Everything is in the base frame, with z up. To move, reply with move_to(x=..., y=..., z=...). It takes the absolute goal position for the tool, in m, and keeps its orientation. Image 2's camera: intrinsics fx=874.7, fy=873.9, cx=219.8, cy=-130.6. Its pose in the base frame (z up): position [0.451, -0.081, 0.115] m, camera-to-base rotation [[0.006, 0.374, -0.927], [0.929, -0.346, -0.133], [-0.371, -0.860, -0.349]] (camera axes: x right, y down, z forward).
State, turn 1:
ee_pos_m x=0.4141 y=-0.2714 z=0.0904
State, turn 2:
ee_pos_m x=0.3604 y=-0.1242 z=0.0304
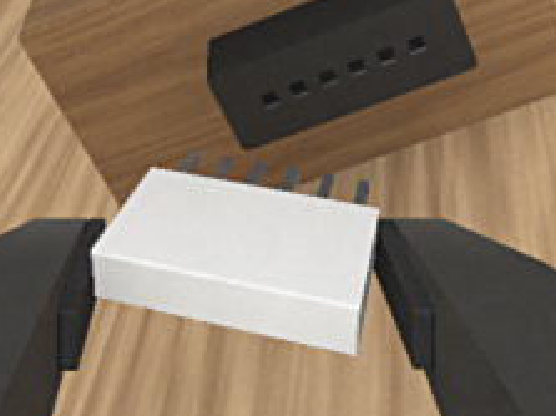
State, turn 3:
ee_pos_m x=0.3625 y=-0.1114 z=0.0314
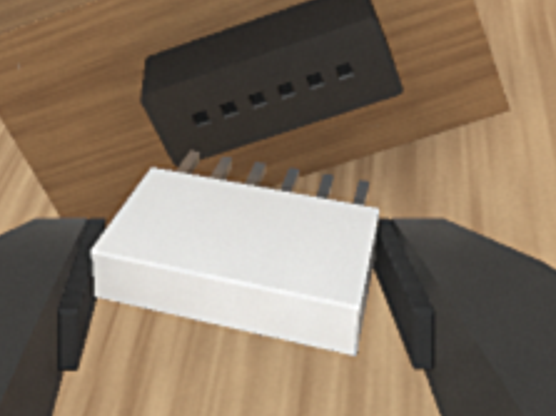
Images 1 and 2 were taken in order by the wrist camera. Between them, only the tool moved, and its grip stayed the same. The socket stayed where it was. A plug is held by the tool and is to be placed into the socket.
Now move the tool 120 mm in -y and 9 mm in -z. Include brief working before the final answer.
Now at x=0.3625 y=-0.1114 z=0.0314
Move by x=0.0000 y=-0.1200 z=-0.0090
x: 0.3625 + 0.0000 = 0.3625
y: -0.1114 - 0.1200 = -0.2314
z: 0.0314 - 0.0090 = 0.0224
Answer: move_to(x=0.3625, y=-0.2314, z=0.0224)

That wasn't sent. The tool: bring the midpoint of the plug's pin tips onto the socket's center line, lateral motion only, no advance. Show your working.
Now at x=0.3625 y=-0.1114 z=0.0314
Move by x=0.0000 y=0.0003 z=0.0000
x: 0.3625 + 0.0000 = 0.3625
y: -0.1114 + 0.0003 = -0.1111
z: 0.0314 + 0.0000 = 0.0314
Answer: move_to(x=0.3625, y=-0.1111, z=0.0314)

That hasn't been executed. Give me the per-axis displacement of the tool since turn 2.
x=0.0021 y=0.0128 z=0.0010
